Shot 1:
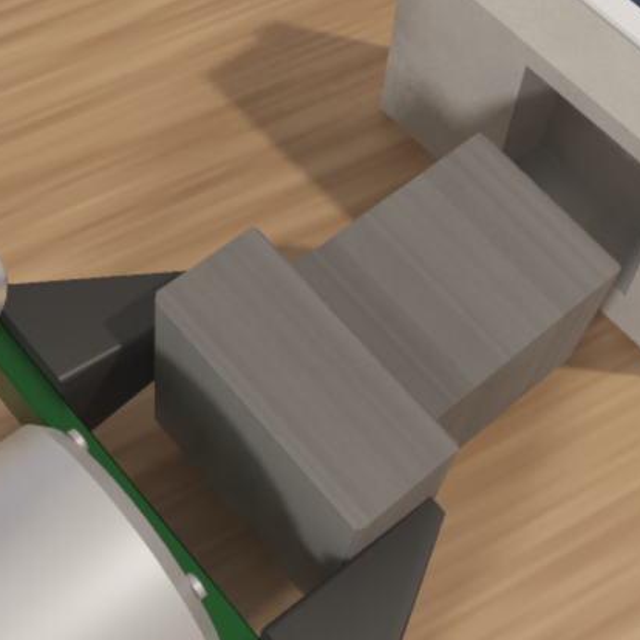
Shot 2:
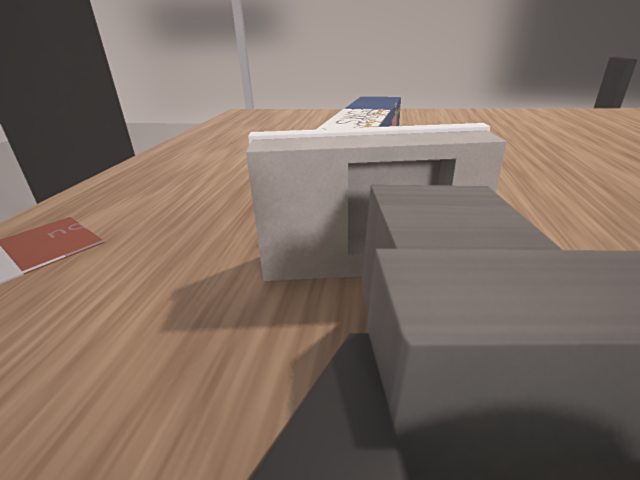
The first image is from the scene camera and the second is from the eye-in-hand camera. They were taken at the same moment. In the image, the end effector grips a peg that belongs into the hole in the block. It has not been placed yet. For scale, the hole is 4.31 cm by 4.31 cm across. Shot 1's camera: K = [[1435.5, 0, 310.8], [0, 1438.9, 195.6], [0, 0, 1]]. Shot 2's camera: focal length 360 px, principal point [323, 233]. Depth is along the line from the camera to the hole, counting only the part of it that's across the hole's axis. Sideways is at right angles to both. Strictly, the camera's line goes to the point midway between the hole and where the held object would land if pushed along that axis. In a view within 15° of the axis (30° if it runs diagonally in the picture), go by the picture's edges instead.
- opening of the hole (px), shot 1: [577, 183]
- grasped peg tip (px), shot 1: [529, 245]
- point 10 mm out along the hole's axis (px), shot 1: [546, 206]
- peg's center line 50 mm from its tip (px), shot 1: [362, 374]
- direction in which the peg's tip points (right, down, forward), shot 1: [0.75, -0.52, 0.40]
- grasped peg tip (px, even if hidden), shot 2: [419, 235]
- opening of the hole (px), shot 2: [398, 209]
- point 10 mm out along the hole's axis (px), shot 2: [404, 220]
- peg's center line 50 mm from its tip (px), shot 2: [471, 329]
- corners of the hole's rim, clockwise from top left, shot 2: [348, 163], [456, 158], [442, 250], [348, 255]
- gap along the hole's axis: 1.91 cm
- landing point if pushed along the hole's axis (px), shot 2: [407, 213]
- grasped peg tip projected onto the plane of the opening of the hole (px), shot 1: [588, 200]
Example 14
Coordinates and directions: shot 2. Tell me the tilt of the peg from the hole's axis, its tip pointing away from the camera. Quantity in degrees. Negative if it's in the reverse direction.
0
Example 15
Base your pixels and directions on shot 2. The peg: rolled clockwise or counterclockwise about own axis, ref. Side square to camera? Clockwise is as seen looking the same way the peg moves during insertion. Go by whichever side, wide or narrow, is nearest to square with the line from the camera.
clockwise
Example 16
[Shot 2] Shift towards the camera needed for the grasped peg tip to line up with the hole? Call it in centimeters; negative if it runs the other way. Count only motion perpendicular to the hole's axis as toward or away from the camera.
0.36
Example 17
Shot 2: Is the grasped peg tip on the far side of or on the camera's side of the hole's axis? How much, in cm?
far side, 0.36 cm
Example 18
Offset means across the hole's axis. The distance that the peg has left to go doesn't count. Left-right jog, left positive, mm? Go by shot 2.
2.6 mm
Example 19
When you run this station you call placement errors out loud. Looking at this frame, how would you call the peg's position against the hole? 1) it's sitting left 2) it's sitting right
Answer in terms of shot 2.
2
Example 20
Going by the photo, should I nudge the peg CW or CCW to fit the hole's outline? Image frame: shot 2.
Nudge it 3° CCW.
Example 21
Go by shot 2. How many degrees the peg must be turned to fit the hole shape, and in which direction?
3° counterclockwise
